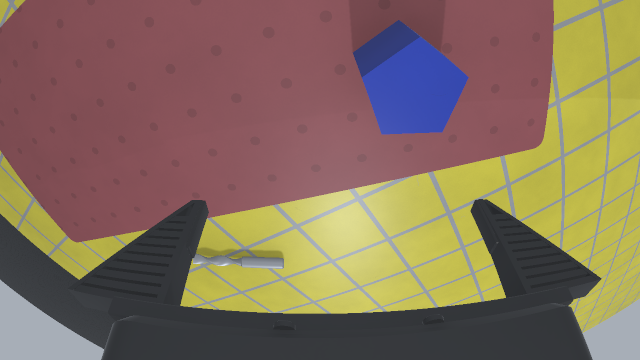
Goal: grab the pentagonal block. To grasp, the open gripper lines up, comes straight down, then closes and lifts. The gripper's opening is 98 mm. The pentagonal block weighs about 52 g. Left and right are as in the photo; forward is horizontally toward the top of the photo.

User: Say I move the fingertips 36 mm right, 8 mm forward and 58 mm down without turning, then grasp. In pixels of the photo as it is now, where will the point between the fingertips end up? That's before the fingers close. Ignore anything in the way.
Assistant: (409, 110)

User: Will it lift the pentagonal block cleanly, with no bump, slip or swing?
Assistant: Yes.

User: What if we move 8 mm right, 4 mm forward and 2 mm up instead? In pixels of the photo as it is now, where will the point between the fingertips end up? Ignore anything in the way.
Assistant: (368, 200)
